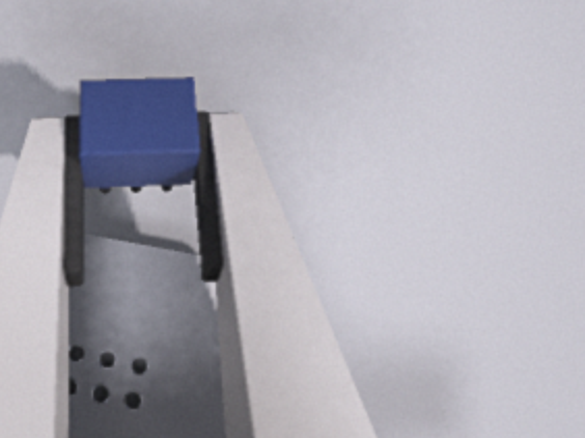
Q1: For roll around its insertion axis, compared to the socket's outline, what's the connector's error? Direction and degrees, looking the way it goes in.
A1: Counterclockwise 12.6°

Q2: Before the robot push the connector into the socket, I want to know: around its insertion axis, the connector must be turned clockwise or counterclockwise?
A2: Clockwise

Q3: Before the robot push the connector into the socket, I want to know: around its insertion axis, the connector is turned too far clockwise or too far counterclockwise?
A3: Too far counterclockwise

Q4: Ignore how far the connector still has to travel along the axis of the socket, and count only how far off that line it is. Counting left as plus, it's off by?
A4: -5.7 mm

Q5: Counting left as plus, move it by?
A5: 5.7 mm

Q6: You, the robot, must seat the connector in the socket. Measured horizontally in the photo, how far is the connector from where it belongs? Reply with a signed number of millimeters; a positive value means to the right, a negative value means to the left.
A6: +5.7 mm

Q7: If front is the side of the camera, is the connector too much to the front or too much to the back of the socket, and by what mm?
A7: Too much to the back, 30.1 mm.

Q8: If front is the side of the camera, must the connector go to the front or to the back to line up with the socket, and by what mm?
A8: To the front, 30.1 mm.

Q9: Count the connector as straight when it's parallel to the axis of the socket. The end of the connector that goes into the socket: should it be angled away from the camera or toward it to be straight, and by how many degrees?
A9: Toward the camera, 6.0°
